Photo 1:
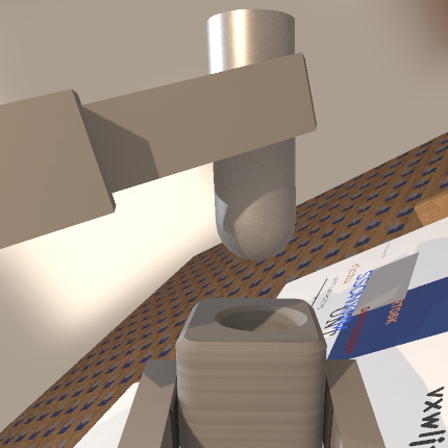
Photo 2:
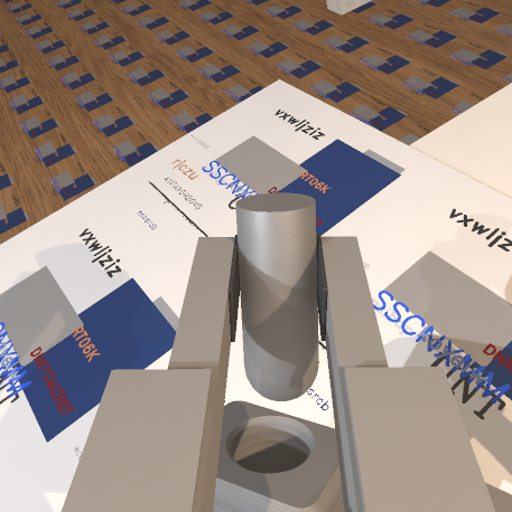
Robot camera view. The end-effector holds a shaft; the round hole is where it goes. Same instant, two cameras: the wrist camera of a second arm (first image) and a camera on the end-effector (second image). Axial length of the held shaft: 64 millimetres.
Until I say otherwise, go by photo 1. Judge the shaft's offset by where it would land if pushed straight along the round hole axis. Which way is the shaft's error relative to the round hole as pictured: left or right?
Left
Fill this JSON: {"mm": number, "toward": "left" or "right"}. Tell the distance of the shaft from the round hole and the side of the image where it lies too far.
{"mm": 1.5, "toward": "left"}
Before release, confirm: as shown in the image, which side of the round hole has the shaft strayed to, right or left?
Left
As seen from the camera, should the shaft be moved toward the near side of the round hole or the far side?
far
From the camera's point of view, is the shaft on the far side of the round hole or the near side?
The near side
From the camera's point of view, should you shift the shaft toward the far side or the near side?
The far side
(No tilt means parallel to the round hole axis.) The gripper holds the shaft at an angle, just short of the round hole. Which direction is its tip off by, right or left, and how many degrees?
Right, 2 degrees
